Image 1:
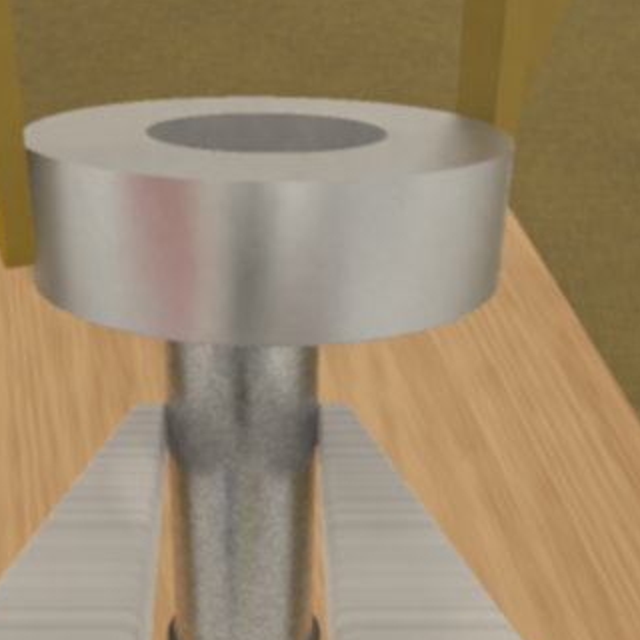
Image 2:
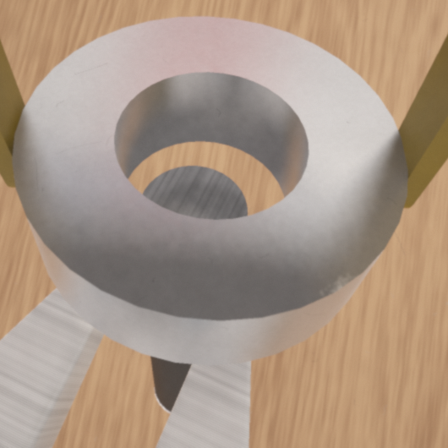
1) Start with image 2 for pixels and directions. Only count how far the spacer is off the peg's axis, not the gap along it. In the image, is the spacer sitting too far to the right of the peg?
Yes

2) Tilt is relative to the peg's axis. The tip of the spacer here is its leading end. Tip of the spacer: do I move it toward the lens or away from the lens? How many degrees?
Away from the lens, 2°

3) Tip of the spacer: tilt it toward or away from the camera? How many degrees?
Away, 2°

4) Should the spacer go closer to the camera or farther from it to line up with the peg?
Farther

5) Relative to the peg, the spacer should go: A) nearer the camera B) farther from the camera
B
